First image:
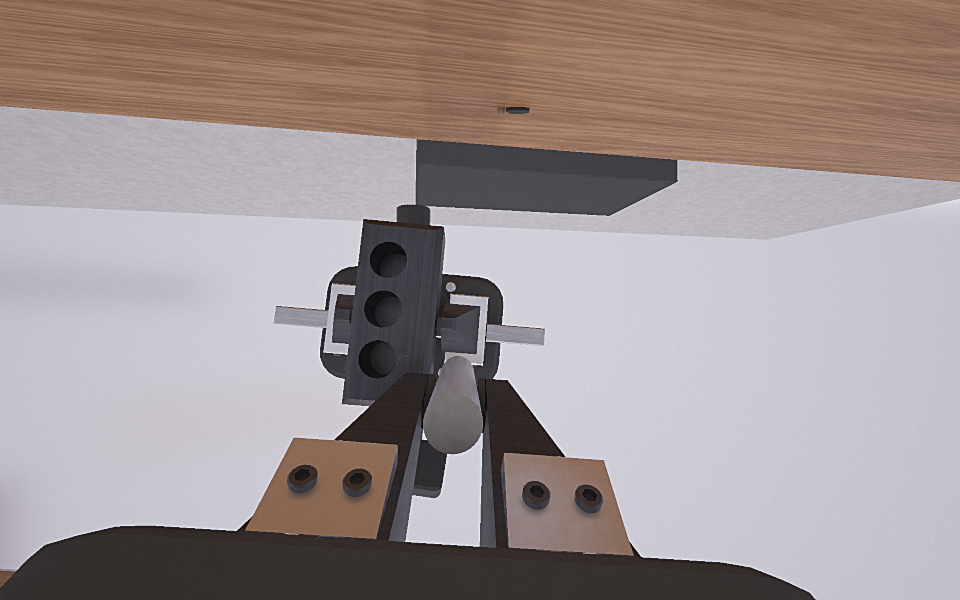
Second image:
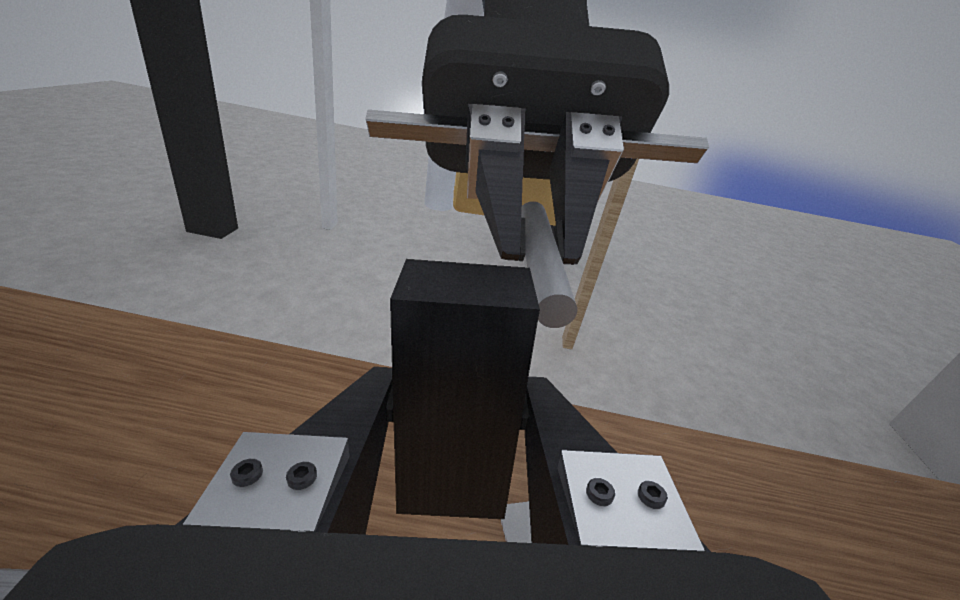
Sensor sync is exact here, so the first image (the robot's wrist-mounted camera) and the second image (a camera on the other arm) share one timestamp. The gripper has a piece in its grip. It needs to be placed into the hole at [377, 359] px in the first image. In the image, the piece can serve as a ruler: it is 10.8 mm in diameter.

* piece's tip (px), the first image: x=457, y=372
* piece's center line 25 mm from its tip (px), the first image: x=456, y=384
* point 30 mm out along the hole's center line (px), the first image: x=356, y=362
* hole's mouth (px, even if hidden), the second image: x=450, y=316
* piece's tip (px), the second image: x=556, y=311
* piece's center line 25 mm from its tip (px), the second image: x=544, y=265
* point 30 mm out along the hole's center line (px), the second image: x=456, y=267
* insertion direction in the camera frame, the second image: [0.00, 0.48, -0.88]
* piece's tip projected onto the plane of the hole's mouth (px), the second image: x=558, y=316
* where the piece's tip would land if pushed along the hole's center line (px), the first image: x=457, y=371

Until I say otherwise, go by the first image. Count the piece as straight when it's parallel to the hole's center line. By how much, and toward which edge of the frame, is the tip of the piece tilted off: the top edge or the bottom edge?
5° toward the top edge

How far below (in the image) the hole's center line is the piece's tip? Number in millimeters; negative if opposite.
4

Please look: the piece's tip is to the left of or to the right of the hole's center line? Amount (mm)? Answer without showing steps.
27 mm right

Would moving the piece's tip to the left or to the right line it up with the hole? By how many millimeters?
27 mm left

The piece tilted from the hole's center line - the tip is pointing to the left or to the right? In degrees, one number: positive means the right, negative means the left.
1

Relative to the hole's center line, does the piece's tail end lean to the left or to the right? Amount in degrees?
1° left
